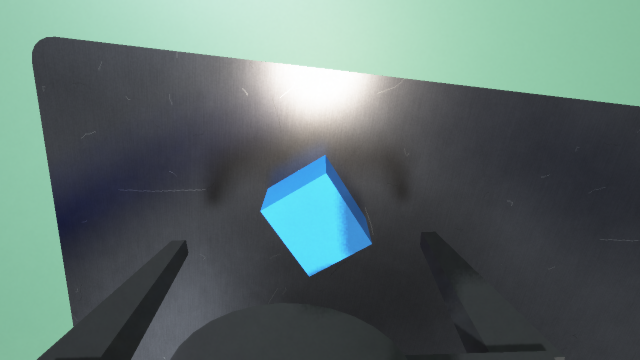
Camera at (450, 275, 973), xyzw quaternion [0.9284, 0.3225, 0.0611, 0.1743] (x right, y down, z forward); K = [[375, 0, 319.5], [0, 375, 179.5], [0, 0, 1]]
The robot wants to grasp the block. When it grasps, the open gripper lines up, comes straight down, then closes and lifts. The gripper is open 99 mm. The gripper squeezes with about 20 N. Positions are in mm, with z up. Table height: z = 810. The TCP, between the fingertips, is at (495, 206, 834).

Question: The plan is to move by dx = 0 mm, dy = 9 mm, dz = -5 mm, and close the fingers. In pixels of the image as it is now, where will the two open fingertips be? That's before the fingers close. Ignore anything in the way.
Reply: (202, 226) and (433, 218)

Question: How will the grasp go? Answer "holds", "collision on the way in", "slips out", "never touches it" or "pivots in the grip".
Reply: holds

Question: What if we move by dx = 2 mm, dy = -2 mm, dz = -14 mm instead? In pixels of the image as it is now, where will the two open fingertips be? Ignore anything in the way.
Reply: (197, 235) and (412, 228)

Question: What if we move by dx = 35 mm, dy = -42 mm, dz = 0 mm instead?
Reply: (204, 345) and (412, 339)
